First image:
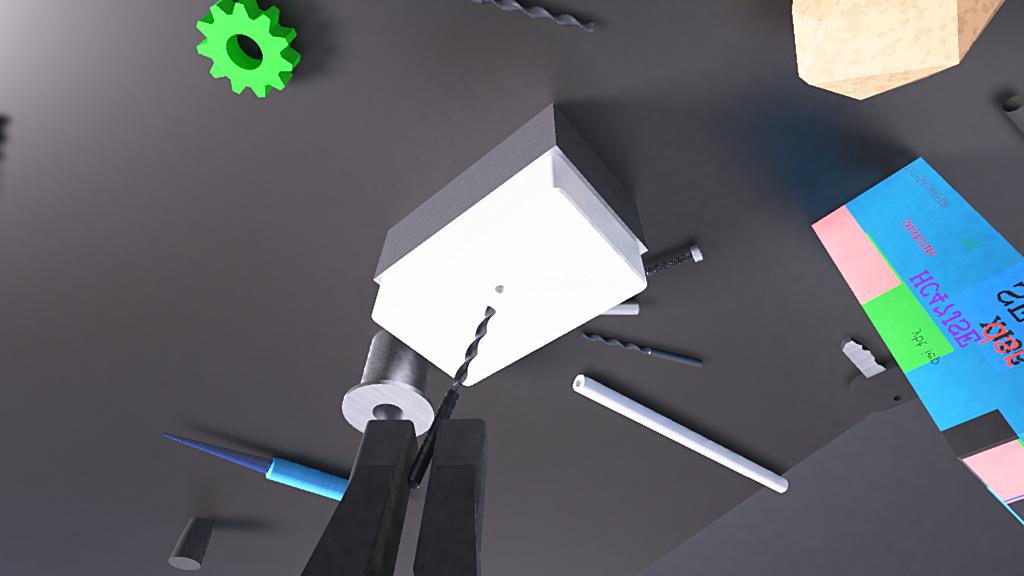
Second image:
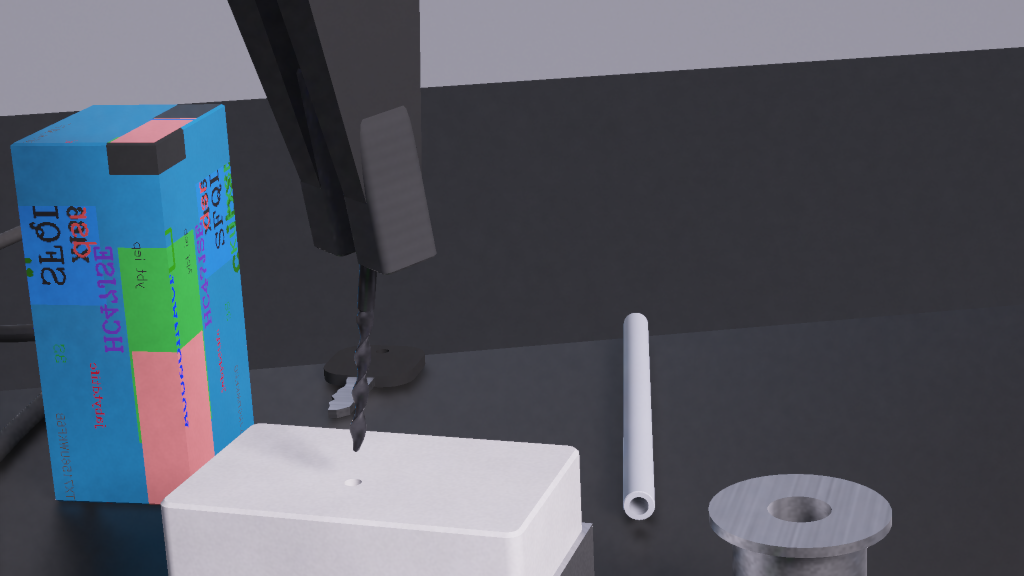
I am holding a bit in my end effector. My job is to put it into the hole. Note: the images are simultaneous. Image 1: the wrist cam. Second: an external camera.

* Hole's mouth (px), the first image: (500, 289)
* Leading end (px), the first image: (491, 308)
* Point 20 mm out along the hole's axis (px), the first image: (497, 341)
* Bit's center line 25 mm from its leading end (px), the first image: (460, 377)
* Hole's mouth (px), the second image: (352, 482)
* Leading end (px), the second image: (356, 447)
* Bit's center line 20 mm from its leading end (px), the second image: (362, 355)
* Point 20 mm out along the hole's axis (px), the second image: (345, 382)
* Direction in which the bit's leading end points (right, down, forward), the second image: [-0.10, 0.87, 0.49]
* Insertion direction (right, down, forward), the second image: [0.04, 0.96, 0.29]
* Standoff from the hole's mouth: 7.7 mm
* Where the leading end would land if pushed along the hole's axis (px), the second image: (359, 485)
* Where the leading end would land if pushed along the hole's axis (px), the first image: (493, 290)

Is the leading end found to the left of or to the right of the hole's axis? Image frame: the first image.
Left

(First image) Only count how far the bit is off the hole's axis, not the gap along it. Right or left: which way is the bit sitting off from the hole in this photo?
left

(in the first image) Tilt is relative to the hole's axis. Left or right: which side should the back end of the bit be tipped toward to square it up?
Right

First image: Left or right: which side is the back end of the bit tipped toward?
Left

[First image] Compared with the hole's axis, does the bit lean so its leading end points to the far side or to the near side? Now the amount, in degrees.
1.0° to the near side

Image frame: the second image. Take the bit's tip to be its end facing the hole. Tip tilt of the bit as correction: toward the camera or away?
As correction, the tip should be tilted 13.5° toward the camera.
